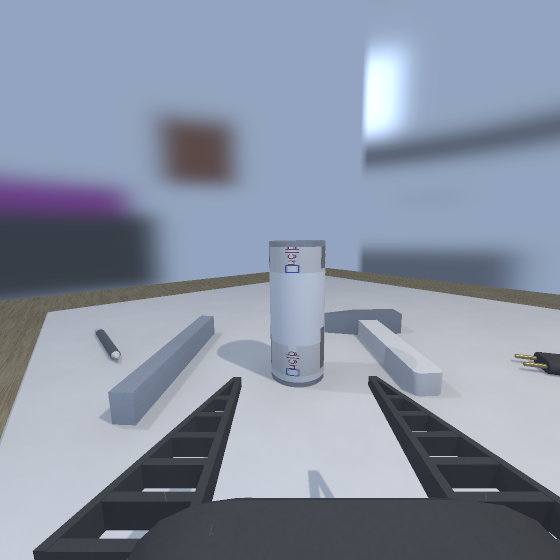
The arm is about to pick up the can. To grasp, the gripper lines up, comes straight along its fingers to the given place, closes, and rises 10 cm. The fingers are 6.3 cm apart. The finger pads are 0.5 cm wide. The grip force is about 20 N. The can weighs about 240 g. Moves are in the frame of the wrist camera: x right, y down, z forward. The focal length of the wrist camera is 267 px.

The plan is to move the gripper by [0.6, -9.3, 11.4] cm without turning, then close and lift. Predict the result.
The fingers miss it, and close on air.

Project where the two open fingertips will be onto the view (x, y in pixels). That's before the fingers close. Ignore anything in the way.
[265, 234] and [333, 233]

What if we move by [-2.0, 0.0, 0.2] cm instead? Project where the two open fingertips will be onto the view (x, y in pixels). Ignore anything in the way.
[203, 380] and [328, 379]

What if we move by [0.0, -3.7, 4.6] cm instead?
[251, 299] and [345, 298]

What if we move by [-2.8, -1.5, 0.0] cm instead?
[185, 351] and [311, 350]

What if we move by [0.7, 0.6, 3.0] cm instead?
[259, 372] and [362, 371]
